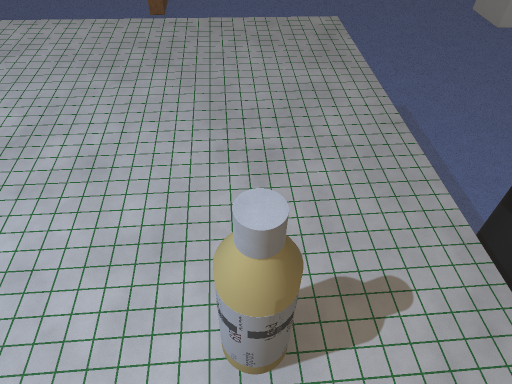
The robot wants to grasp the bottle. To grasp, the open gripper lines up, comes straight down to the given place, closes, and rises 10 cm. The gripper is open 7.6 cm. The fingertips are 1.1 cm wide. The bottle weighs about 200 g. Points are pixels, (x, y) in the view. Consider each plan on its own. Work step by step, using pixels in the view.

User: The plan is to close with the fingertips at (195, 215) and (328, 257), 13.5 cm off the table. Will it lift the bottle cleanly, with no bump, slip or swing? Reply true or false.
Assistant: Way in: clear.
The fingers overlap it by 2.2 cm from their tips.
Width at the pads: 2.7 cm
Once gripped, the pads press on it head-on.
Weight: about 200 g
Center of mass: (256, 298), 0.1 cm horizontally from the middle of where it's gripped
The pads can hold that.
Answer: true

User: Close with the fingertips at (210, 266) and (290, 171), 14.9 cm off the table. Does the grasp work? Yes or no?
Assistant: Way in: clear.
The fingers overlap it by 0.8 cm from their tips.
Width at the pads: 2.7 cm
Once gripped, the pads press on it head-on.
Weight: about 200 g
Center of mass: (256, 298), 0.4 cm horizontally from the middle of where it's gripped
The pads can hold that.
Answer: Yes

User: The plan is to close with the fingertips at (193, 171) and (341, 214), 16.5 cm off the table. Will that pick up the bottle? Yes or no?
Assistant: Way in: clear.
Between the pads: nothing. They close 0.8 cm short of it.
Answer: No
